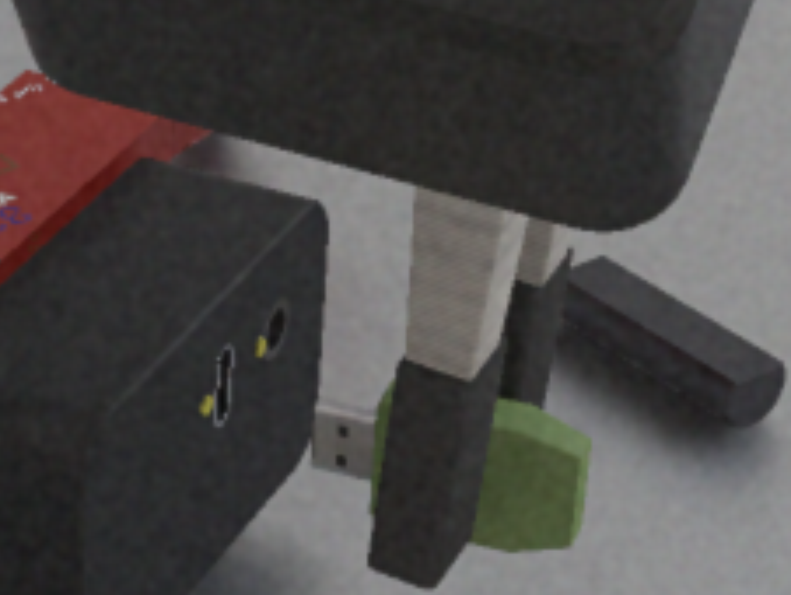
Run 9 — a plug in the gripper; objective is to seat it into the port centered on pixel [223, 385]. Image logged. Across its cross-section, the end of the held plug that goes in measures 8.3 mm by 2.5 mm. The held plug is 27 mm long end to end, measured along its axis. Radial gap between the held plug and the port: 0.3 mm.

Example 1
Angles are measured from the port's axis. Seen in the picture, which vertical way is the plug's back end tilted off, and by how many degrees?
Up, 3°

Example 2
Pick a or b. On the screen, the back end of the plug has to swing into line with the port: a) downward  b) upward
a

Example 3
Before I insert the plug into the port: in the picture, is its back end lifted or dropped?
Lifted

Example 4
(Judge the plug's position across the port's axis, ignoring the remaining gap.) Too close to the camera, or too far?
Too close.

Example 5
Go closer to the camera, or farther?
Farther.

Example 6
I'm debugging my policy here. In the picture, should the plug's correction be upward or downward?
Upward

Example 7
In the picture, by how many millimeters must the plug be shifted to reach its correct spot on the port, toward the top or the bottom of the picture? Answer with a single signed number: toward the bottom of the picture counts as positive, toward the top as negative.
-2.1 mm

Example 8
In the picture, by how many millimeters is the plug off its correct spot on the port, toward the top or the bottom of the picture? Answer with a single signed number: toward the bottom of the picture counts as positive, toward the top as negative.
+2.1 mm

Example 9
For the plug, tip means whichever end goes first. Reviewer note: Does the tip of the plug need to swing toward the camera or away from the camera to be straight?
The tip needs to swing 4° away from the camera.
